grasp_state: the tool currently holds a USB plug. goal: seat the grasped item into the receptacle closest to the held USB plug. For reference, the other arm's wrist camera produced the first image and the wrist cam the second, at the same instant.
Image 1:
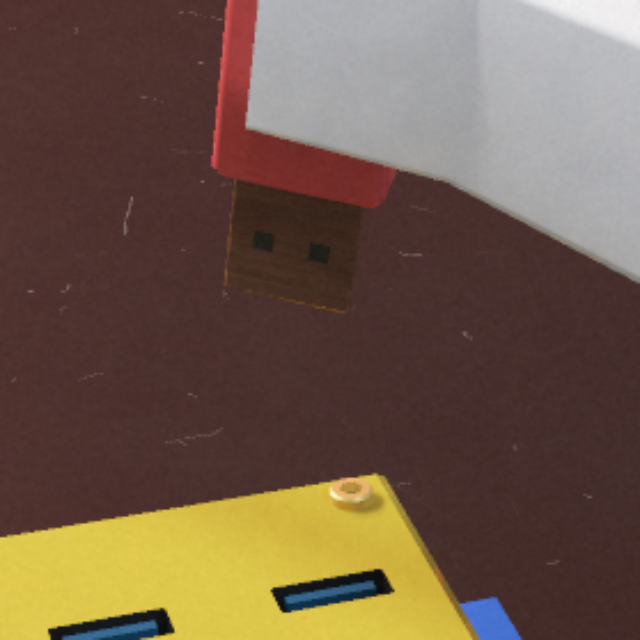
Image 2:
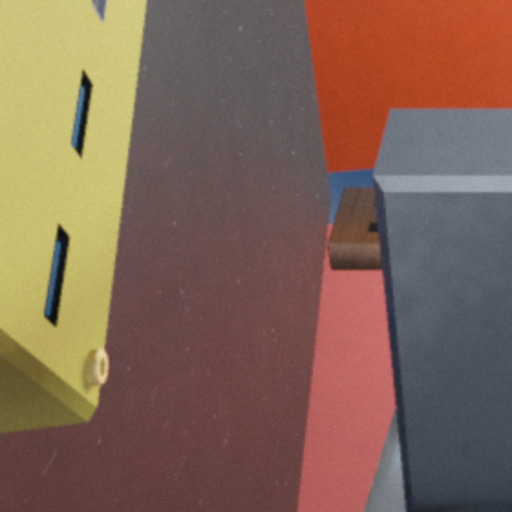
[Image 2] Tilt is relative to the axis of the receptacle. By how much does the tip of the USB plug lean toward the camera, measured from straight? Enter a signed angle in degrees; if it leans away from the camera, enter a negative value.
-6°
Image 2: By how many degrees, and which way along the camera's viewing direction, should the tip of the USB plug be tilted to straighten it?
6° toward the camera
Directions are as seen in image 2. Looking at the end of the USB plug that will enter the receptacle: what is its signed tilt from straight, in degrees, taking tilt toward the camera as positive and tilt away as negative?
-6°
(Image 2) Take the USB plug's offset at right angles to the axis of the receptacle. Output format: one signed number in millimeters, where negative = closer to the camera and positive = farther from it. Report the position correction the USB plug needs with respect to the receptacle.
-2.2
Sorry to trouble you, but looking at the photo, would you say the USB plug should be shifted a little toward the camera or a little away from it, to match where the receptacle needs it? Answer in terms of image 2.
toward
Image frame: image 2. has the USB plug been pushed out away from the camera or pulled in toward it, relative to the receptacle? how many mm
pushed out away from the camera, 2.2 mm
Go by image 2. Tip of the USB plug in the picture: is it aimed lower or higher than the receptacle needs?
higher
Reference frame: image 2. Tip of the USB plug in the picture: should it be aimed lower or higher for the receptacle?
lower
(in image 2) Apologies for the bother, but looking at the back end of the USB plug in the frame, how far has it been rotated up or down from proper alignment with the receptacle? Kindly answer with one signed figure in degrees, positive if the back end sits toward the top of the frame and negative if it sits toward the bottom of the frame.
-6°
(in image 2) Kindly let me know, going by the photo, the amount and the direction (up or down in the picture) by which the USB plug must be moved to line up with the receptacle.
Down, 2.2 mm
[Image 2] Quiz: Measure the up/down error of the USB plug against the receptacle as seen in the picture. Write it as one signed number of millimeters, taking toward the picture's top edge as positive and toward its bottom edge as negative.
+2.2 mm
